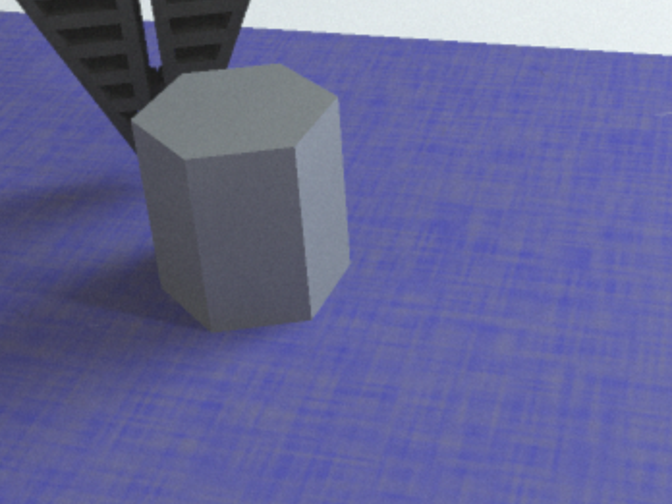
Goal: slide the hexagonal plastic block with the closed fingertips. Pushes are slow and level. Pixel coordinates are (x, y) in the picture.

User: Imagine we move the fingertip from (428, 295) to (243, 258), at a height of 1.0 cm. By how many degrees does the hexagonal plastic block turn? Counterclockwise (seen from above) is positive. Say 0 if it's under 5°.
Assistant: -61
